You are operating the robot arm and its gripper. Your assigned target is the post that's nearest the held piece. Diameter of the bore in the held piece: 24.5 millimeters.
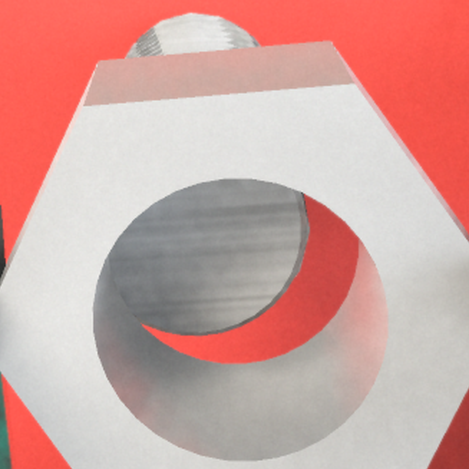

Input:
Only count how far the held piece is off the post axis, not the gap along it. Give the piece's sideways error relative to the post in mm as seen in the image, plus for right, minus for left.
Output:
+4 mm
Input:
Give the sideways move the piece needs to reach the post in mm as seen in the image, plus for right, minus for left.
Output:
-4 mm
